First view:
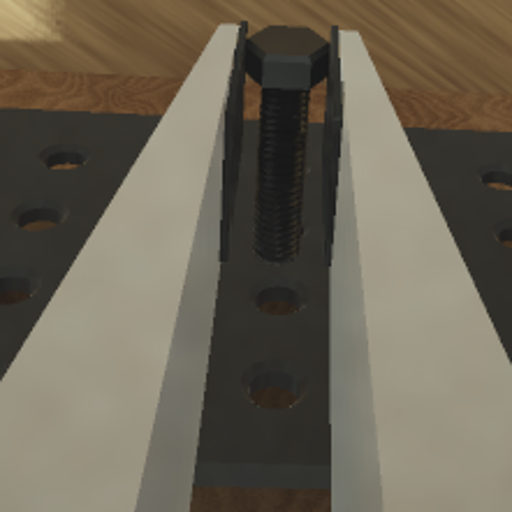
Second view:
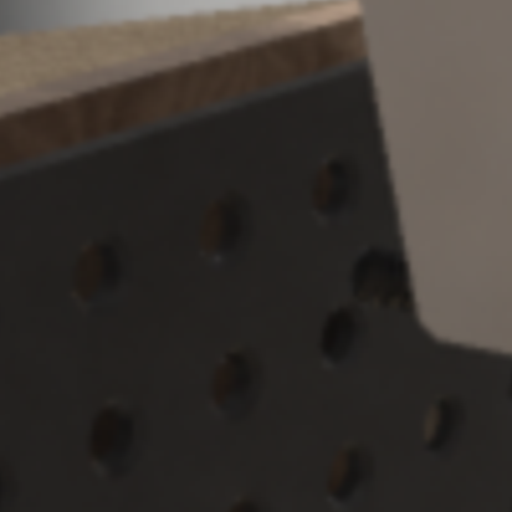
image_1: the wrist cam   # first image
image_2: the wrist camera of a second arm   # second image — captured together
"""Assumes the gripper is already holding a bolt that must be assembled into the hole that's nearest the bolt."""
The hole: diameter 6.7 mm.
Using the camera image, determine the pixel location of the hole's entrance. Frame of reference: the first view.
[274, 383]

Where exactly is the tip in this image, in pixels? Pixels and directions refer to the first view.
[276, 251]

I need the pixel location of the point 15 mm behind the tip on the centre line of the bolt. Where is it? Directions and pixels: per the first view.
[282, 145]

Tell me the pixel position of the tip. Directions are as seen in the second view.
[365, 273]

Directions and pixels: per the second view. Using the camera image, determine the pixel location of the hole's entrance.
[227, 230]

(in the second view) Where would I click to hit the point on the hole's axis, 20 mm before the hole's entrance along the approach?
[374, 255]

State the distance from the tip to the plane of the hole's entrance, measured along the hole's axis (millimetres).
18.1

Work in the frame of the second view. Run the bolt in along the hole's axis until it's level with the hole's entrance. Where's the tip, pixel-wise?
[234, 250]

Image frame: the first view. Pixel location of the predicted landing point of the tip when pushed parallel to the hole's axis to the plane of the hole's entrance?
[269, 369]

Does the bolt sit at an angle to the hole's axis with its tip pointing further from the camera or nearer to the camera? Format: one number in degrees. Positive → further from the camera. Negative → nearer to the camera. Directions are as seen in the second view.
0

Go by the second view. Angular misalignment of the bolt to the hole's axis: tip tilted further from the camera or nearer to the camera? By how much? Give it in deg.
0°

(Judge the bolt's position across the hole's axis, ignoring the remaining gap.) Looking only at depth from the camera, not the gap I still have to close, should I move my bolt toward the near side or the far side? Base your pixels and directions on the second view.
Toward the near side.

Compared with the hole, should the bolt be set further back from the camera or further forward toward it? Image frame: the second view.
Further forward

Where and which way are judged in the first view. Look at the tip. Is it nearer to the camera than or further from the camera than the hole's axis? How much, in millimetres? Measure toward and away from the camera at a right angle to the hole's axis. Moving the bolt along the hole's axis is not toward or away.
2.5 mm further

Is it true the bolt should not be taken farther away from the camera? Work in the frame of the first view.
Yes
